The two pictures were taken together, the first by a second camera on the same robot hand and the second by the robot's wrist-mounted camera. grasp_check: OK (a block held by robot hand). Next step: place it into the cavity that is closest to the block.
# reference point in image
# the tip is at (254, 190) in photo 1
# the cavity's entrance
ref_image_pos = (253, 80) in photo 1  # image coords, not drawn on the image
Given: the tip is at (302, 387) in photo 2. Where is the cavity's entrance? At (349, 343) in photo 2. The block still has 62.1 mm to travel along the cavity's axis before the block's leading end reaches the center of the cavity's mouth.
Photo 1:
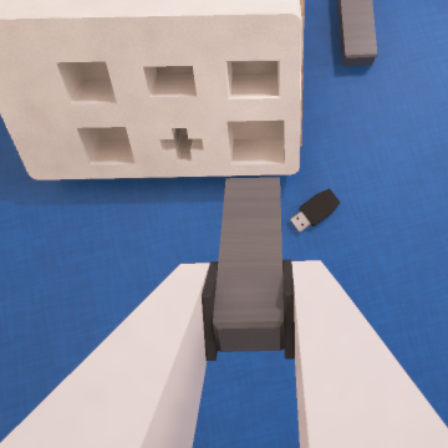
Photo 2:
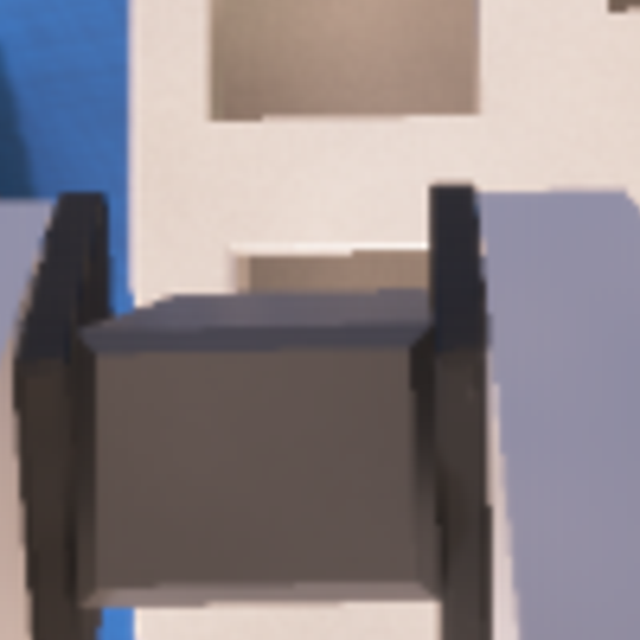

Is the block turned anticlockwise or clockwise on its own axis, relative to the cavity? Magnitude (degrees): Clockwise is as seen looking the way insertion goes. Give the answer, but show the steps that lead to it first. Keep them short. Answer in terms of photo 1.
Across its tip, its midline runs from (231, 190) to (276, 189)
Matched to the cavity, that would run from (231, 190) to (276, 189)
So it's rolled about 0°
Answer: 0°
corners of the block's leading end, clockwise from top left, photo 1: (229, 178), (276, 177), (277, 201), (232, 202)
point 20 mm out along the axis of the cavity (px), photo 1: (252, 109)
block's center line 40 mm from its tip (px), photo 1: (250, 303)
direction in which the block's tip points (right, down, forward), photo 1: [-0.02, -0.67, 0.74]
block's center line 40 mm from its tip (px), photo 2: (266, 446)
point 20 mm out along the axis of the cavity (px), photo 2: (343, 356)
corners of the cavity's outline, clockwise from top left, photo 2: (234, 253), (460, 248), (465, 434), (236, 440)
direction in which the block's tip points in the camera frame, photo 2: [0.00, 0.15, 0.99]
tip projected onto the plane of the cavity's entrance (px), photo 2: (332, 341)
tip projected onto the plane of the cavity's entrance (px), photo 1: (257, 80)
